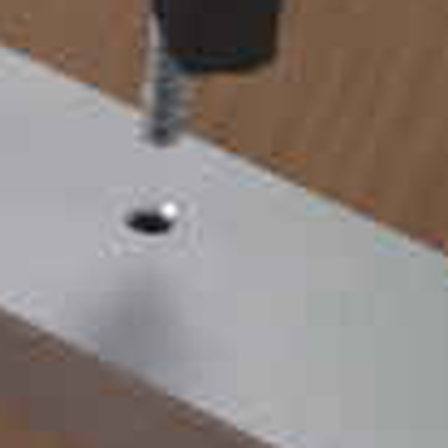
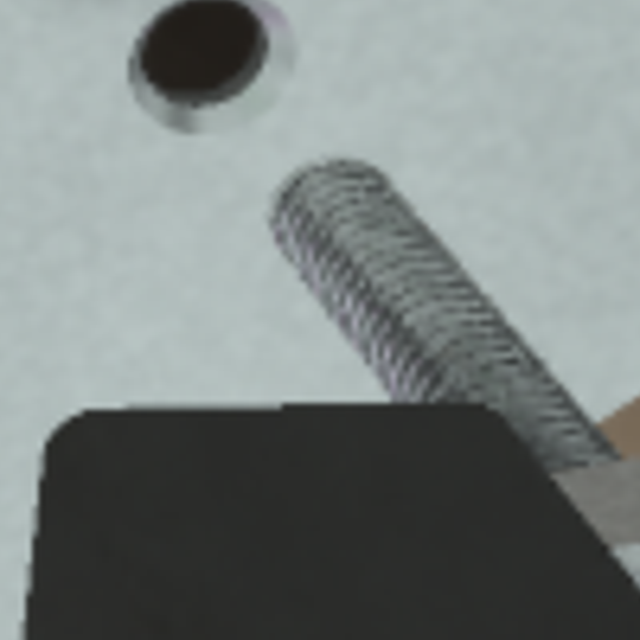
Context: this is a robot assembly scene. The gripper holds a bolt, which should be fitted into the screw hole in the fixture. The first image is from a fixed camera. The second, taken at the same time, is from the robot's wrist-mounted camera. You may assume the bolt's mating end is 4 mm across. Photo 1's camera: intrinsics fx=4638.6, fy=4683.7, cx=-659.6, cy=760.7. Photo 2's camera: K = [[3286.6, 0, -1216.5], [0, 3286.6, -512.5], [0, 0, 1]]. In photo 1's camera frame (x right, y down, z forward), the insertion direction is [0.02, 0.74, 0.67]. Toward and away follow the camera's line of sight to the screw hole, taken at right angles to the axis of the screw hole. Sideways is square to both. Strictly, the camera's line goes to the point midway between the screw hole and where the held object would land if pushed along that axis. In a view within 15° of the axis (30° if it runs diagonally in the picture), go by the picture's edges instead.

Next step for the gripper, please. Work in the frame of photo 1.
It's lined up and straight, so push it straight in.
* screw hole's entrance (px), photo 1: (151, 217)
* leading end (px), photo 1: (160, 136)
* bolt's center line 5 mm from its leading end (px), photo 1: (165, 90)
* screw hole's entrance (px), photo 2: (212, 62)
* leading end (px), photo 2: (329, 208)
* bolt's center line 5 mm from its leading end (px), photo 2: (402, 301)
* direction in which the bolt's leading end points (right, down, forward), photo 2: [0.01, -0.33, 0.94]
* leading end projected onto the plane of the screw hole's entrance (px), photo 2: (212, 62)
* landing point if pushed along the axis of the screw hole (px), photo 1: (151, 217)
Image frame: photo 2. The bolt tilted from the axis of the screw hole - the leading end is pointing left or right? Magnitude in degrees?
0 degrees
